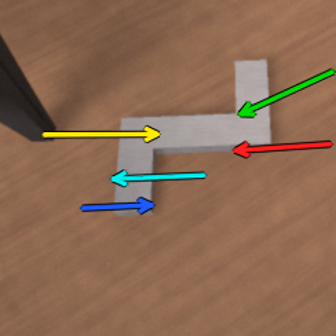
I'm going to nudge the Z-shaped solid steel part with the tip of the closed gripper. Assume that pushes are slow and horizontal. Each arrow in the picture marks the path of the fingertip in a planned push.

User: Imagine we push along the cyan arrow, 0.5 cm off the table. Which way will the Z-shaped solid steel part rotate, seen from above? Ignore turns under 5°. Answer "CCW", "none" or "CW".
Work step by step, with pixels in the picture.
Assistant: The push goes from (203, 175) to (113, 179).
In the picture, it goes mostly left.
The center of mass is at (196, 133).
The push's line passes below the center of mass.
Pushing left, below the center of mass, turns it clockwise.
Answer: CW
